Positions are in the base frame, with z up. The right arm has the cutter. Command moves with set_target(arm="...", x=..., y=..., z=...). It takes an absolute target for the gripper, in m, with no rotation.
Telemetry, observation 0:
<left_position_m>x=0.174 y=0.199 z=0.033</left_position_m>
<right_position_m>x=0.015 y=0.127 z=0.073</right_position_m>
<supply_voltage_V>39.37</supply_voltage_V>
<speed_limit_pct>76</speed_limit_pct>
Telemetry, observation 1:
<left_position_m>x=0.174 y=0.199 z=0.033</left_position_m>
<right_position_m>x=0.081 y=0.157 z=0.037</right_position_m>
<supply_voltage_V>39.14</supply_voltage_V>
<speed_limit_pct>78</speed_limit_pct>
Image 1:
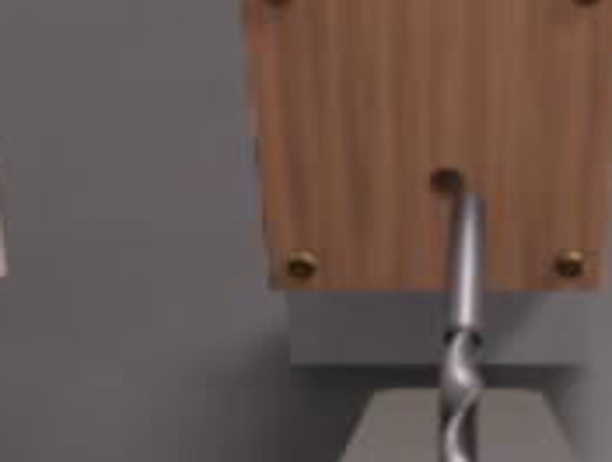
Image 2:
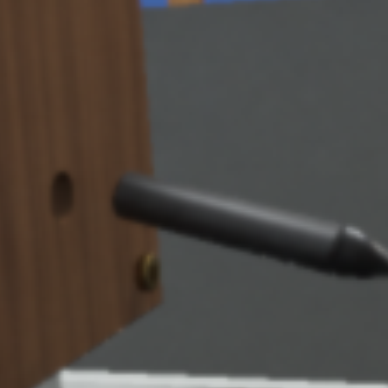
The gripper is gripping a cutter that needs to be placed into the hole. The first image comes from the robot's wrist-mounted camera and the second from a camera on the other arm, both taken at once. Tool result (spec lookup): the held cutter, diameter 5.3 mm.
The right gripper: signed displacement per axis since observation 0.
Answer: x=0.066 y=0.030 z=-0.036

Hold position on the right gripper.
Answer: set_target(arm="right", x=0.081, y=0.157, z=0.037)

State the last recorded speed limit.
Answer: 78%
